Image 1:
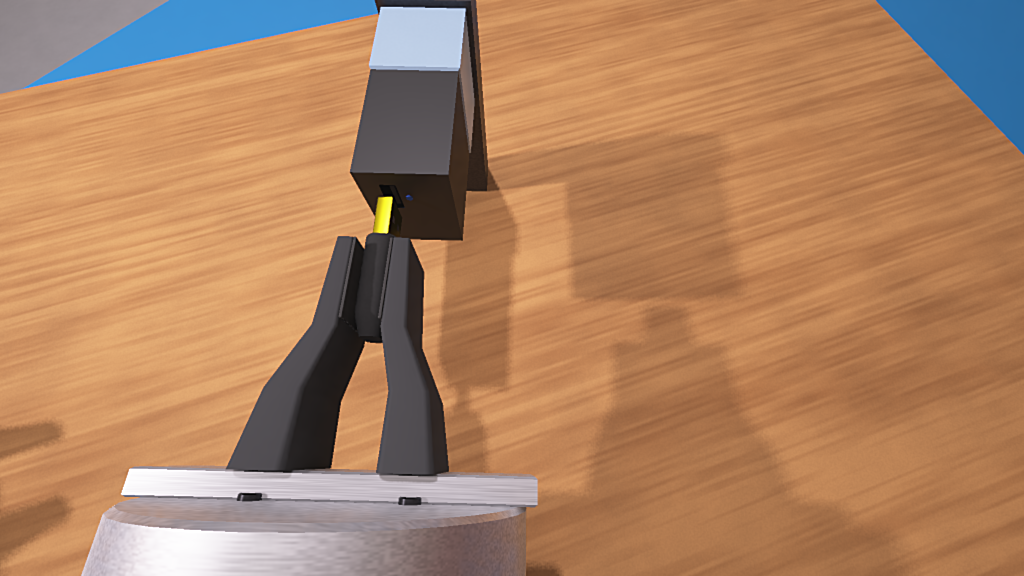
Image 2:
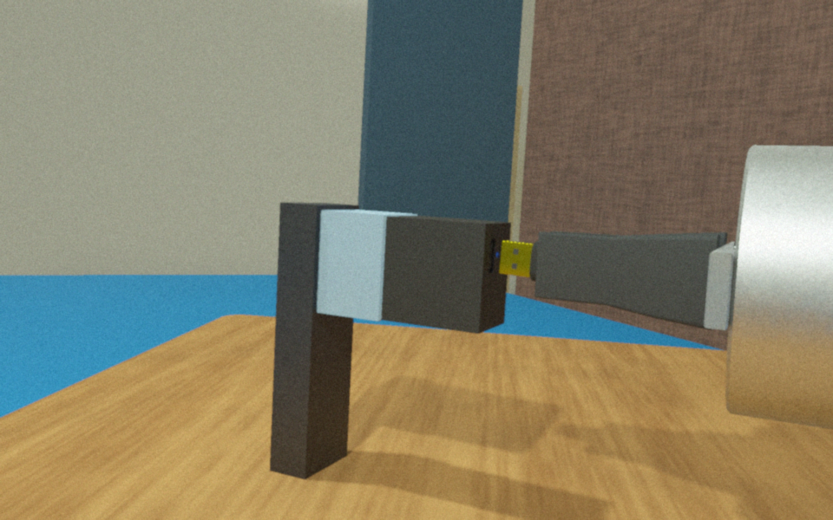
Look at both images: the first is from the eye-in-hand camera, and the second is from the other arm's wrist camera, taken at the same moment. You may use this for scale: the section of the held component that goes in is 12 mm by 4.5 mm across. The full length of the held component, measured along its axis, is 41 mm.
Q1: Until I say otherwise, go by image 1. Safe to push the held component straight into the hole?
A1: Yes. It's lined up and straight, so push it straight in.
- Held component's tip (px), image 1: (390, 207)
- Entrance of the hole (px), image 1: (392, 197)
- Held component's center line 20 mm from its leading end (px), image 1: (382, 267)
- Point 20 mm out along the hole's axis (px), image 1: (383, 255)
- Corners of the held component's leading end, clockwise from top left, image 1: (377, 196), (393, 196), (402, 217), (388, 217)
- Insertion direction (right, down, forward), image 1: [0.02, -0.93, 0.37]
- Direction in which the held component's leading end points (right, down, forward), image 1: [0.02, -0.94, 0.34]
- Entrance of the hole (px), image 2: (492, 255)
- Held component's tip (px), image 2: (502, 256)
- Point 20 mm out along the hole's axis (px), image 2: (545, 260)
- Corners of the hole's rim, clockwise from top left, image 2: (490, 239), (495, 238), (493, 272), (488, 273)
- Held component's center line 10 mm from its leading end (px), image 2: (528, 260)
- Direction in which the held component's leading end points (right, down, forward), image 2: [-0.90, -0.12, 0.42]
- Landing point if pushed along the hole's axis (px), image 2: (492, 255)
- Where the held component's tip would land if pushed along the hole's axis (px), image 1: (392, 196)
